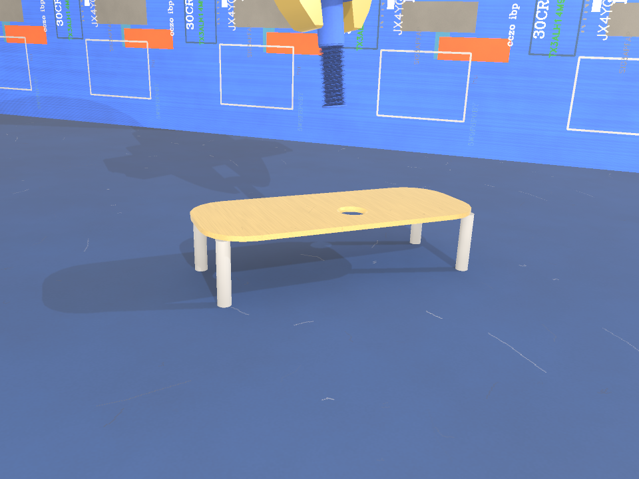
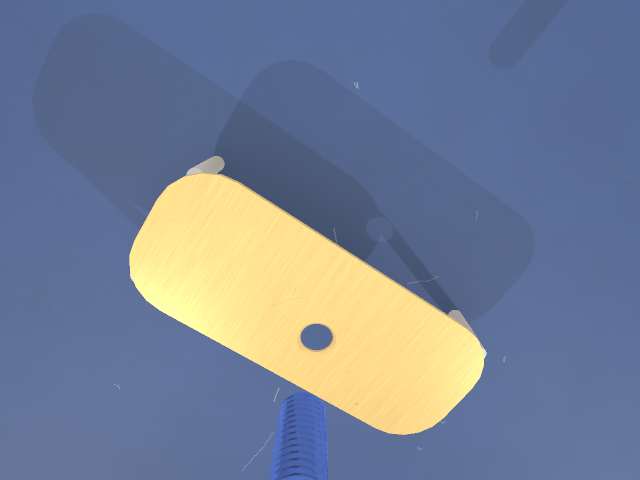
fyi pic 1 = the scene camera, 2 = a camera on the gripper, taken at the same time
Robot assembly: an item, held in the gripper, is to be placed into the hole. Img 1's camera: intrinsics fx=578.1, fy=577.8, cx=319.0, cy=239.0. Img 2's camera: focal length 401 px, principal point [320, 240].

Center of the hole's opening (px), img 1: [352, 210]
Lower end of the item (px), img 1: [334, 107]
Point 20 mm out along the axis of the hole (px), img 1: [355, 160]
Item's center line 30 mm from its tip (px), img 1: [330, 22]
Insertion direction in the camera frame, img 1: [-0.03, 0.95, 0.32]
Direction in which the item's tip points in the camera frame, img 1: [0.06, 0.96, 0.26]
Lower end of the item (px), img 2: [302, 411]
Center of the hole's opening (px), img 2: [316, 339]
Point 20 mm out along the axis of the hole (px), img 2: [315, 382]
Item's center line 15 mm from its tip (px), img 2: [299, 466]
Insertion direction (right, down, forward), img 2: [0.00, -0.33, 0.94]
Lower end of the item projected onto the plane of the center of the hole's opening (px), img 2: [307, 315]
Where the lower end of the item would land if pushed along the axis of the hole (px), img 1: [330, 208]
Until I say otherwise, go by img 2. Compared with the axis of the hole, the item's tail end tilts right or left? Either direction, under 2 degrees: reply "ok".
ok
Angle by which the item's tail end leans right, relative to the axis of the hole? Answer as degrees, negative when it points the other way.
0
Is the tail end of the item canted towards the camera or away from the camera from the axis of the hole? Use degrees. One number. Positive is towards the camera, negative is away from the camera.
6
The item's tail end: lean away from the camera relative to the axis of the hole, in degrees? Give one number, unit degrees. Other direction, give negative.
-6
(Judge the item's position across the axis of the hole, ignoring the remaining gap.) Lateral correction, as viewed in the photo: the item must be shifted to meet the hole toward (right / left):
Right
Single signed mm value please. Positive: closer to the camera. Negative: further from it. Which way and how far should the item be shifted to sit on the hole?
-8.4
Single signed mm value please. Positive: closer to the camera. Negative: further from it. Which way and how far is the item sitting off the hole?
8.4
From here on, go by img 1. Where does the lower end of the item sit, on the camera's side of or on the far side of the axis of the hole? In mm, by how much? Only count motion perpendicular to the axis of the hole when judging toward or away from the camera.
Far side, 1.9 mm
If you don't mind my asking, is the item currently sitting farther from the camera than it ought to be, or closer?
farther
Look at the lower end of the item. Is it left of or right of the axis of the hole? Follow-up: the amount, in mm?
Left, 8.7 mm
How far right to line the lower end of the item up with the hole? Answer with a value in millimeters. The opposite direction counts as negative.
8.7
